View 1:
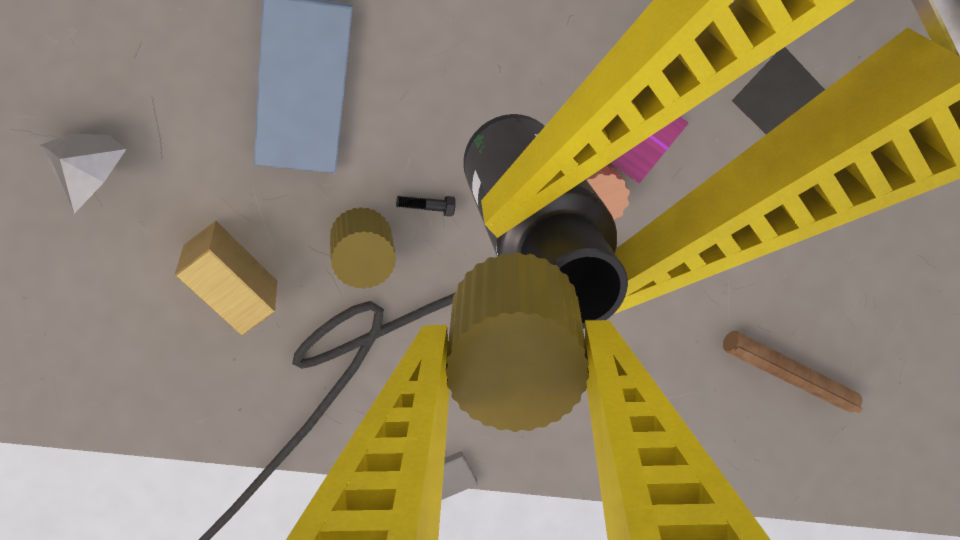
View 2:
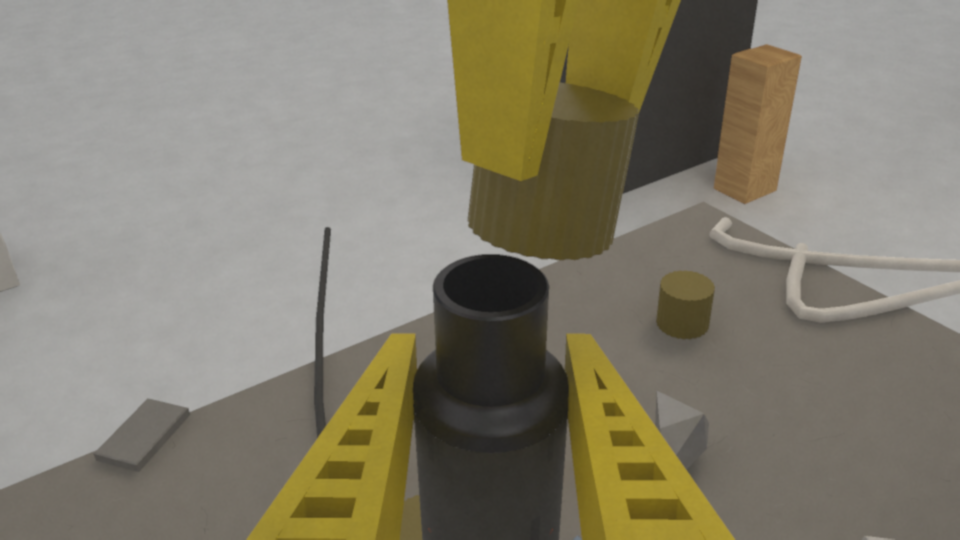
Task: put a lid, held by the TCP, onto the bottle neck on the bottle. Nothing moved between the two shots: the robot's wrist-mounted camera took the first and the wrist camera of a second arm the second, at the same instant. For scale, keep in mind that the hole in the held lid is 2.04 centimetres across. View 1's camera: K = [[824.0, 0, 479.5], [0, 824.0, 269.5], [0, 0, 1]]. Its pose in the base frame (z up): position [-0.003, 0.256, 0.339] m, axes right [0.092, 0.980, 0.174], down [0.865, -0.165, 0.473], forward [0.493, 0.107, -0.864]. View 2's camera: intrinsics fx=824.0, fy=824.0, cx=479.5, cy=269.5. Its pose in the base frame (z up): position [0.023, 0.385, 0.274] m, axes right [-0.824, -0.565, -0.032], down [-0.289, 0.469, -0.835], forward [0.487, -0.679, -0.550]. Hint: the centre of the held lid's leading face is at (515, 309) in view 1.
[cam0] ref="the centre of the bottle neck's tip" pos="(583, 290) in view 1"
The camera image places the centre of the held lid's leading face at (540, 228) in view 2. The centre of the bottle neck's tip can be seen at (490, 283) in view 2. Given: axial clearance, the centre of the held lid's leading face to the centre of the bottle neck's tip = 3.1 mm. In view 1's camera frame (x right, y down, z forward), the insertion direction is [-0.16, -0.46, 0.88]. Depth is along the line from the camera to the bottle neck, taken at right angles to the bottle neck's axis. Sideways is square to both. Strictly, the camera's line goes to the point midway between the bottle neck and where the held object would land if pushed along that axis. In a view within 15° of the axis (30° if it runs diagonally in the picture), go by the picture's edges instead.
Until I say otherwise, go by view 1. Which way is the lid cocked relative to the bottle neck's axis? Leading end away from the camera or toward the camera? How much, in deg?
away, 5°

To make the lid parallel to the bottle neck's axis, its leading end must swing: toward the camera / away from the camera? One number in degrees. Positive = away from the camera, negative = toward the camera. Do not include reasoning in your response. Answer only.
-5

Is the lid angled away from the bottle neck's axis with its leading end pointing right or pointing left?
right

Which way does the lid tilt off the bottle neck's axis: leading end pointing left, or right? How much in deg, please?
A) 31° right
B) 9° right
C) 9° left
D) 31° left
B
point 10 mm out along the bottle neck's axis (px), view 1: (597, 315)
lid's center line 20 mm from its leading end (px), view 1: (516, 365)
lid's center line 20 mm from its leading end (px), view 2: (557, 115)
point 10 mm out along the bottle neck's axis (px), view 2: (490, 230)
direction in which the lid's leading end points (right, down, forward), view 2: [-0.11, 0.90, 0.43]
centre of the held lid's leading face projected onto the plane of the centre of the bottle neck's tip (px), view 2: (539, 243)
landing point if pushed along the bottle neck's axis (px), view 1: (512, 301)
